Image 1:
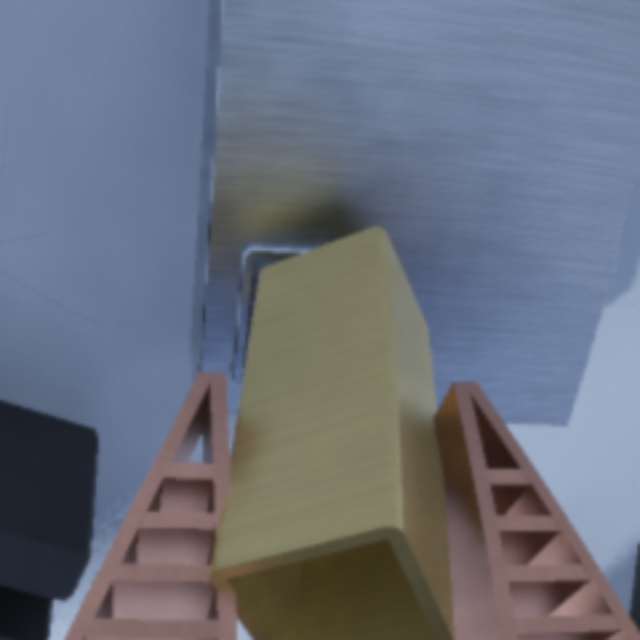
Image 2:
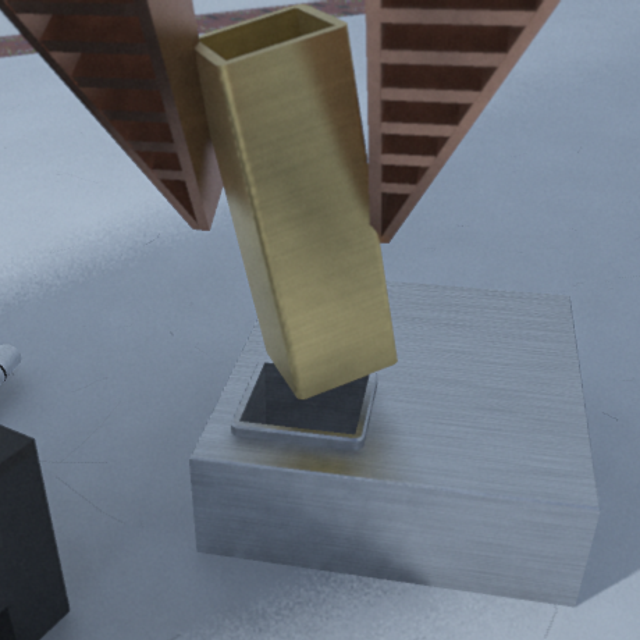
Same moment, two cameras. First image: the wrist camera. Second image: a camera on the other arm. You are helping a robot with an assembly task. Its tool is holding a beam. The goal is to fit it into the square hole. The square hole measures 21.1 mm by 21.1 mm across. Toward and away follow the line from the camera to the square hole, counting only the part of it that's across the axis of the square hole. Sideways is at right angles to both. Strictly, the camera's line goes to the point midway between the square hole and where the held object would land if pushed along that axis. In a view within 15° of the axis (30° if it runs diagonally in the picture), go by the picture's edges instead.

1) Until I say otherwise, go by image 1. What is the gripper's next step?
Tilt the beam's back end 12° to the right, pivoting on its tip. Roll it 31° clockwise, as seen from its back end. Move the beam 5.6 mm to the left and 4.4 mm further from the camera. Then slide it straight in.
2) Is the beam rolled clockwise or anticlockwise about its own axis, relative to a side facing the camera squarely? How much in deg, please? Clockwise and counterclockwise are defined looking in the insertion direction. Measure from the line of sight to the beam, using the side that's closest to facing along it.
Anticlockwise, 23°
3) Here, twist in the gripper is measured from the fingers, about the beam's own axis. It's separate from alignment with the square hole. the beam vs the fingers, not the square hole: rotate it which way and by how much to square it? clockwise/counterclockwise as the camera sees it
clockwise, 32°
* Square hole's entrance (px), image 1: (313, 322)
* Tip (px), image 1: (345, 302)
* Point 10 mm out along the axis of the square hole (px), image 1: (324, 353)
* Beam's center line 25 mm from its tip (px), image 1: (344, 405)
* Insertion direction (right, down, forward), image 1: [0.01, -0.59, 0.81]
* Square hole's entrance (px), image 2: (307, 396)
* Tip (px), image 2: (329, 355)
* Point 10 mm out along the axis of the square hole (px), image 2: (307, 349)
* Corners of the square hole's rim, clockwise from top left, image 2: (264, 362), (370, 372), (355, 434), (238, 421)
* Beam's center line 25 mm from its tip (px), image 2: (305, 237)
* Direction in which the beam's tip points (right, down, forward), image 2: [0.21, 0.77, 0.60]
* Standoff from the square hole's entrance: 5.5 mm
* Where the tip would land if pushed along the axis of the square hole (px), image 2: (329, 380)
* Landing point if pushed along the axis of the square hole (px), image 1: (338, 286)
